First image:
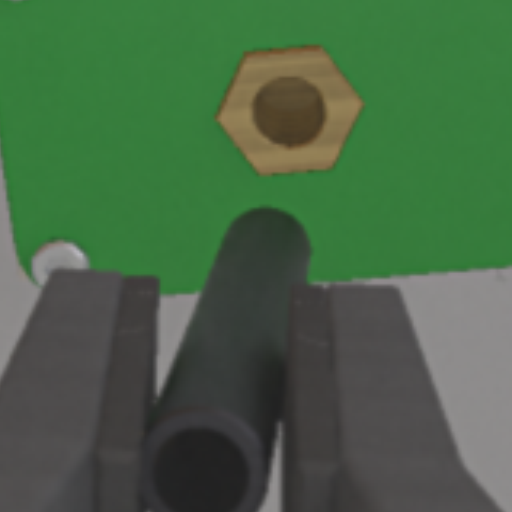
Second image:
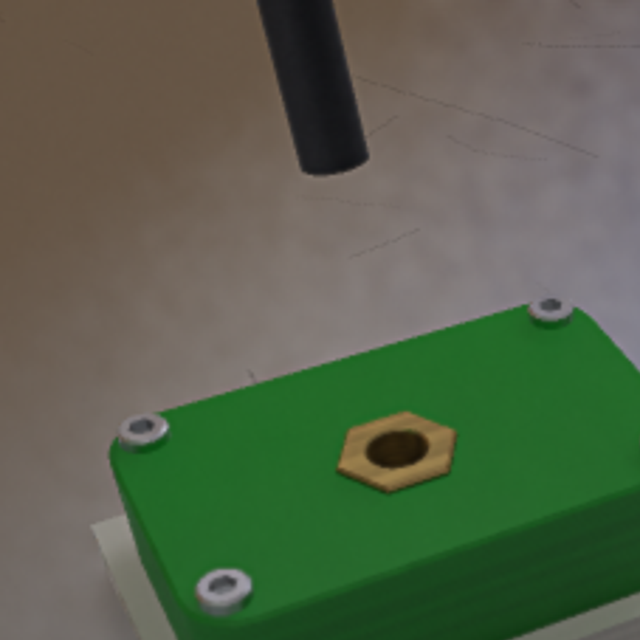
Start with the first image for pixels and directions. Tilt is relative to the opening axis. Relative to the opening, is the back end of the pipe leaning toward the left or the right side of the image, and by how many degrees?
Toward the left side, 3 degrees
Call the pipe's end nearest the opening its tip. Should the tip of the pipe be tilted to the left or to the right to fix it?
The tip should be tilted to the left.
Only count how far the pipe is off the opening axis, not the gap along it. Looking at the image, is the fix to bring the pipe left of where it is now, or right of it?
The fix is to bring it right.
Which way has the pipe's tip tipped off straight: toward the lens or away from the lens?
Away from the lens, by 8°.
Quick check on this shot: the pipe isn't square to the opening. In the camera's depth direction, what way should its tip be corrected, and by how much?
Toward the camera, 8°
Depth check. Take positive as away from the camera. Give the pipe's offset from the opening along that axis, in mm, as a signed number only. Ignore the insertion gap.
-0.7
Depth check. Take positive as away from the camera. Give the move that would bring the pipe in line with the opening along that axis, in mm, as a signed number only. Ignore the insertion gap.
+0.7
